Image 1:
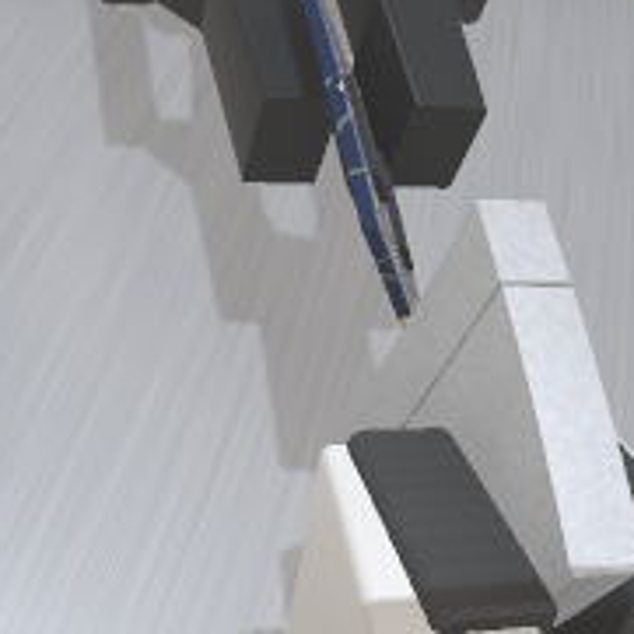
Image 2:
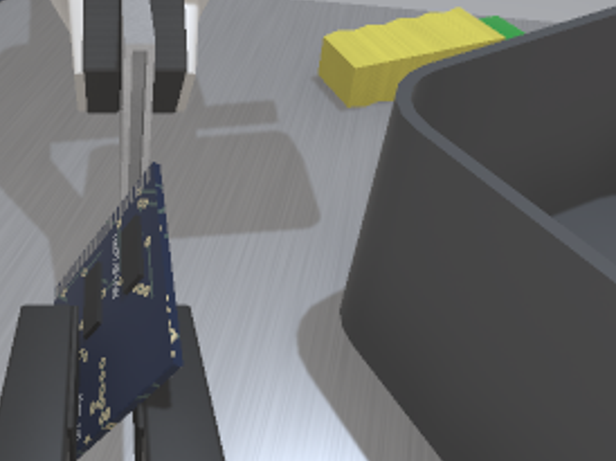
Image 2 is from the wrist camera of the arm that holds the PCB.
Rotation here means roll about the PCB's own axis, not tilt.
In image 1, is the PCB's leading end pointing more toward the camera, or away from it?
Toward
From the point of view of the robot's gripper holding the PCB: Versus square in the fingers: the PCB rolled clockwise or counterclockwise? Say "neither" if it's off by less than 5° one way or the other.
Clockwise
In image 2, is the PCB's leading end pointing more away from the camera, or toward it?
Away
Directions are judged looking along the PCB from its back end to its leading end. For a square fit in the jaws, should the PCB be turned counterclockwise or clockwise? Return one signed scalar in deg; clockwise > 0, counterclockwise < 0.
-29
